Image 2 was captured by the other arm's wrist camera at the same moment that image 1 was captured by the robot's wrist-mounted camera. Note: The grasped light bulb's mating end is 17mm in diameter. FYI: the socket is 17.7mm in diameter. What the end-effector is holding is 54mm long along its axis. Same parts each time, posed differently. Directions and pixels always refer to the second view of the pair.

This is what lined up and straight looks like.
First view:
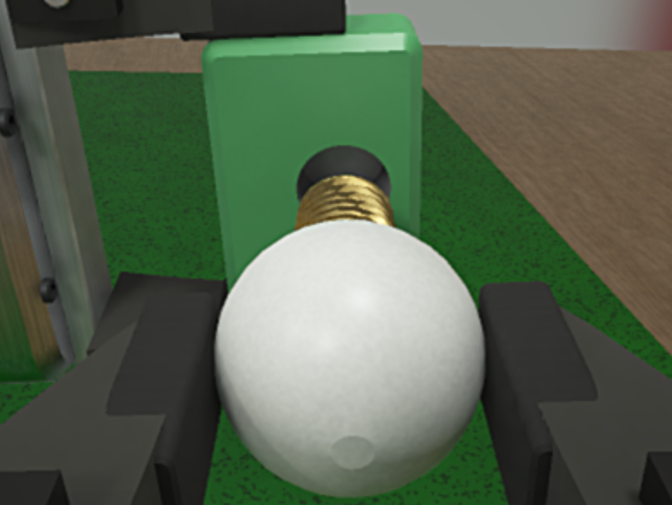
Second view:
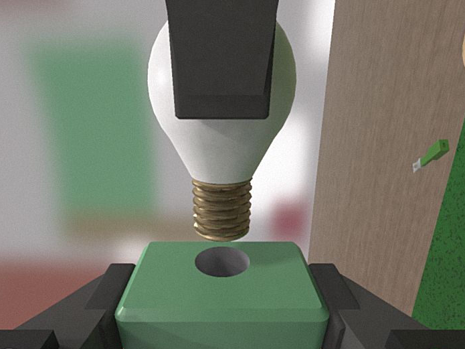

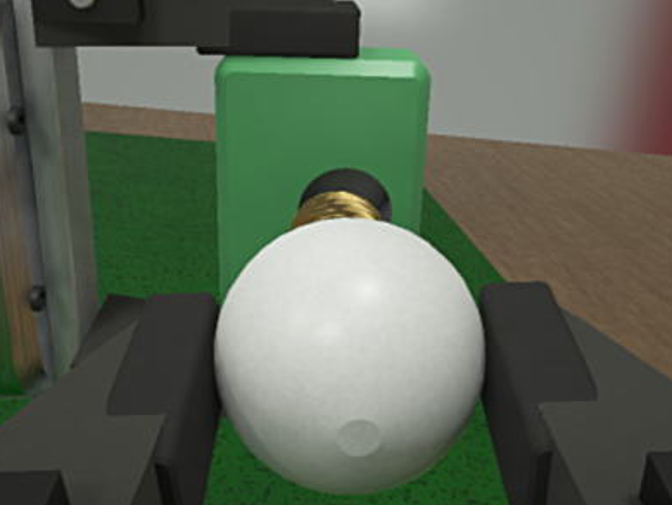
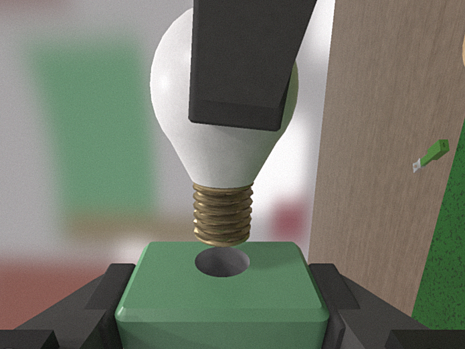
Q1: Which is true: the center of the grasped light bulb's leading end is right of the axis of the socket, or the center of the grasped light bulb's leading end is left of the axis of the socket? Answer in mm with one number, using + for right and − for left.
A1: 0.1

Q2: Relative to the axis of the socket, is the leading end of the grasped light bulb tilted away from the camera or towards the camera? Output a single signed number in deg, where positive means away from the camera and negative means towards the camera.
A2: -2

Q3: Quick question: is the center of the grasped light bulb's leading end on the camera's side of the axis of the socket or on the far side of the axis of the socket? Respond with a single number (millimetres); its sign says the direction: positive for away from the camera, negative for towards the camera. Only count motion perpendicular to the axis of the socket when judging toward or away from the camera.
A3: -1.7

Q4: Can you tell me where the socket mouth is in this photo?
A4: (222, 260)

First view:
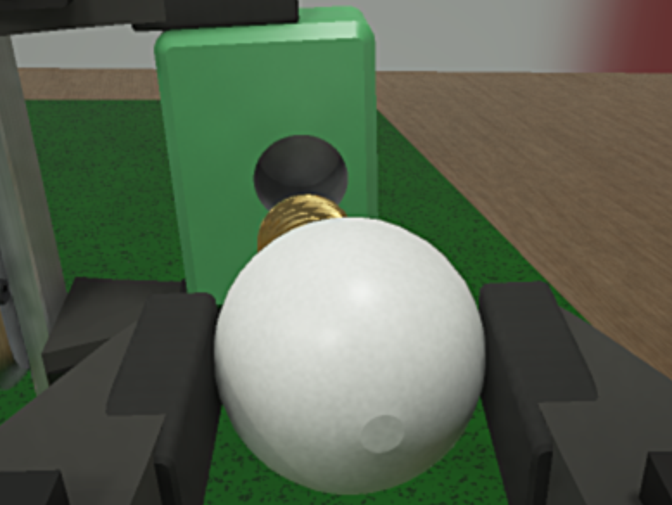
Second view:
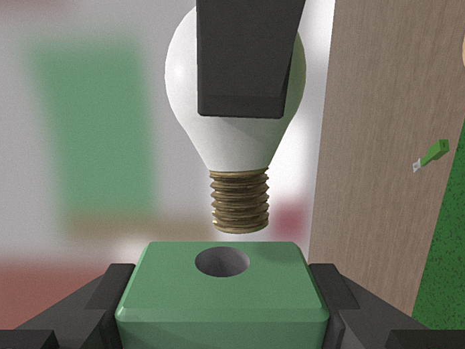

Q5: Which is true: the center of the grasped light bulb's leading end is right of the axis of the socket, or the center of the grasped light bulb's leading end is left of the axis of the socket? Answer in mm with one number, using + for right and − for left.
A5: 5.6

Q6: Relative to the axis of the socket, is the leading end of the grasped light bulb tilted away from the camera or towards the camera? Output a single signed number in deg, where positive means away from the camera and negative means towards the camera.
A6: -7

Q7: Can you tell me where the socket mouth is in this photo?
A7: (222, 260)

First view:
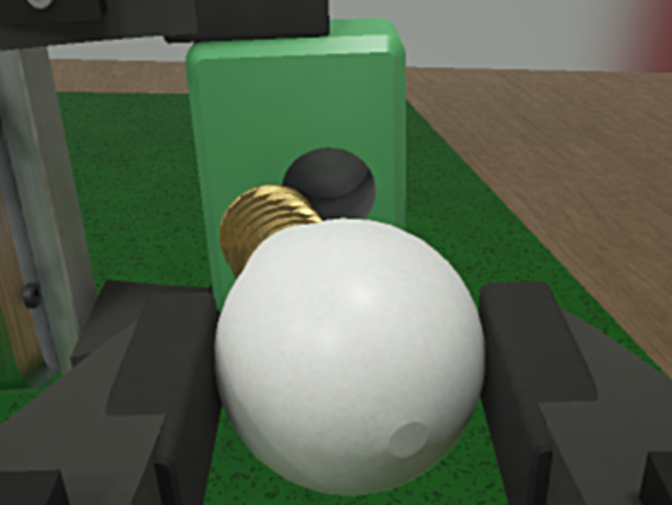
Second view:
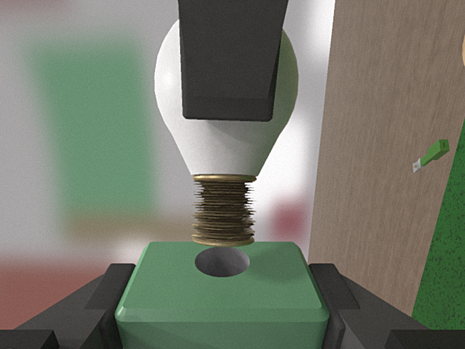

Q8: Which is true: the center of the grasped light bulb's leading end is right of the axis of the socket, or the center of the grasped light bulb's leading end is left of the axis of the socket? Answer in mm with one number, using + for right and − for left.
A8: 0.4

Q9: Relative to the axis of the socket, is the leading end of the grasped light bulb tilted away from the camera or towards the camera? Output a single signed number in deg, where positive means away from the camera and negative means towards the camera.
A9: -20

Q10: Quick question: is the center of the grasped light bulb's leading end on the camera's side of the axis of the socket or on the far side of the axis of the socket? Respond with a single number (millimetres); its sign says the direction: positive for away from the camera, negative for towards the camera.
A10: -10.9

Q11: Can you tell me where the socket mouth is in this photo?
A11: (222, 260)

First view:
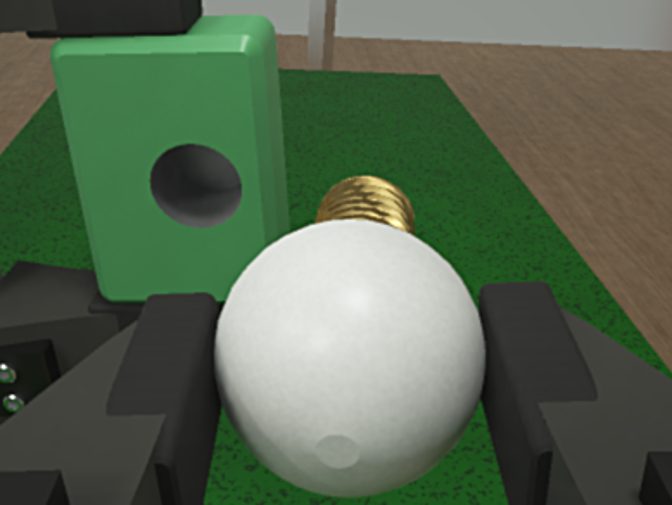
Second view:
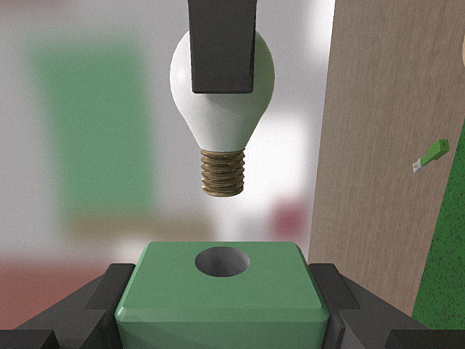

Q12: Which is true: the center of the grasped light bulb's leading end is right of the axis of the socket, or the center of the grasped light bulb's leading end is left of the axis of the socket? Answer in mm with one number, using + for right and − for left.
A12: 0.4

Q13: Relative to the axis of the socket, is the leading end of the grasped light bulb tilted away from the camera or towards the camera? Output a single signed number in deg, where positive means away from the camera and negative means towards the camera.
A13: 2

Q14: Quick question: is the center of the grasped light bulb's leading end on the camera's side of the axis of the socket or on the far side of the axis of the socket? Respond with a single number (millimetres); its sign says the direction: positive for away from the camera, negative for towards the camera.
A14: 32.4

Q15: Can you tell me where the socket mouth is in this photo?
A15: (222, 260)
